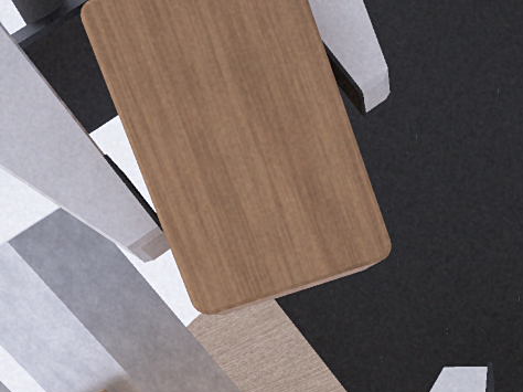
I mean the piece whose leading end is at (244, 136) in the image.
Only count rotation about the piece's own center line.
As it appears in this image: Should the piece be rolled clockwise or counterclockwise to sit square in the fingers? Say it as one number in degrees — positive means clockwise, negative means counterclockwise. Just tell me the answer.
-18

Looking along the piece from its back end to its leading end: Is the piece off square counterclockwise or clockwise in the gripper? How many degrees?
Counterclockwise, 18°
